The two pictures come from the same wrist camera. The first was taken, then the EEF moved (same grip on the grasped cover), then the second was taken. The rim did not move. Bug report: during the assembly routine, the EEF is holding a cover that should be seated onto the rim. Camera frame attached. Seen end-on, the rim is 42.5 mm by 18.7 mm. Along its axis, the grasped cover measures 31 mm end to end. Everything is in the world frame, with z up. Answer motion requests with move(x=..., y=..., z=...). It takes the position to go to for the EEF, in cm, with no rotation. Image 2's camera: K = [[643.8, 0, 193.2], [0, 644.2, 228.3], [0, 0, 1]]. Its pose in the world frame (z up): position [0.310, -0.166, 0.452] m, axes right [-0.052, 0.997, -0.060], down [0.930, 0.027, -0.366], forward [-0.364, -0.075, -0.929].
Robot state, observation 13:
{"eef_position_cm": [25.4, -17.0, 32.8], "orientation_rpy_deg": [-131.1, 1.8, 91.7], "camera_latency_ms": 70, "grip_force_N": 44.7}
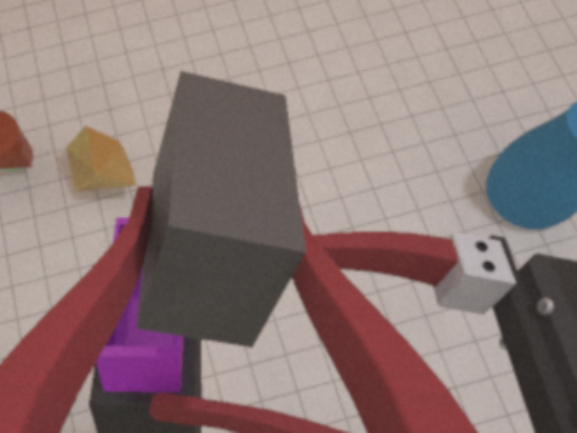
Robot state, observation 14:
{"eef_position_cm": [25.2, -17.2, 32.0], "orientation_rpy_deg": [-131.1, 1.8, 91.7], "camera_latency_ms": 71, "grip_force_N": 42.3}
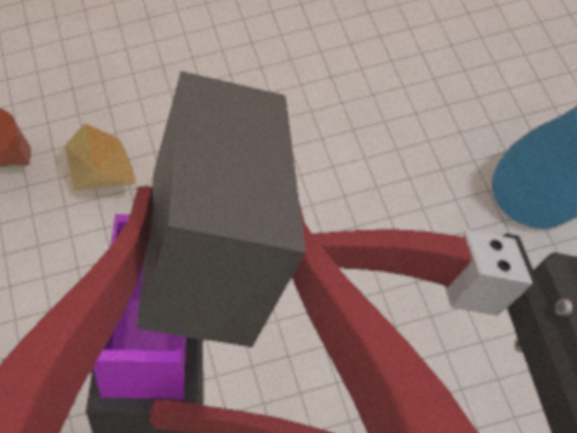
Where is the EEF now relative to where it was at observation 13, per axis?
[-0.2, -0.2, -0.8]

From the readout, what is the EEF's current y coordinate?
-17.2 cm
